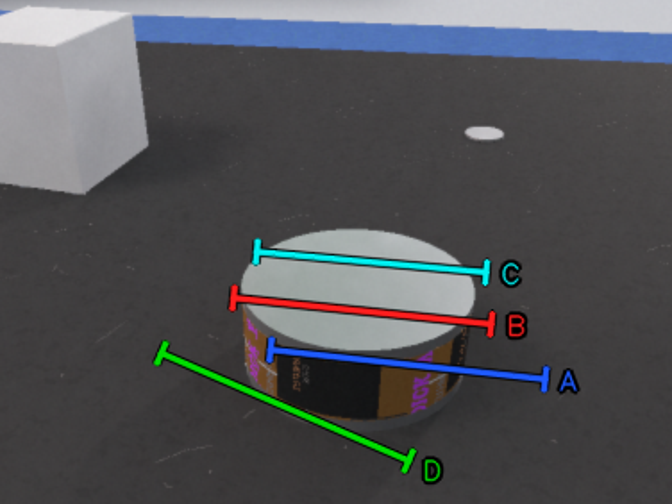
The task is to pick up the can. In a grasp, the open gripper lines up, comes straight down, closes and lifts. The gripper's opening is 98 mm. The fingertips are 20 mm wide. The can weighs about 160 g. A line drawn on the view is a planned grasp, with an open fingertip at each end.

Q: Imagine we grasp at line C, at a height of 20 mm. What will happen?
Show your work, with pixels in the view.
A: Open fingertips: [256, 251] and [486, 272]
Way in: clear.
The fingers overlap it by 15 mm from their tips.
They meet a corner or a slope.
That's too steep for friction to hold.
Answer: It slips out as the fingers close.
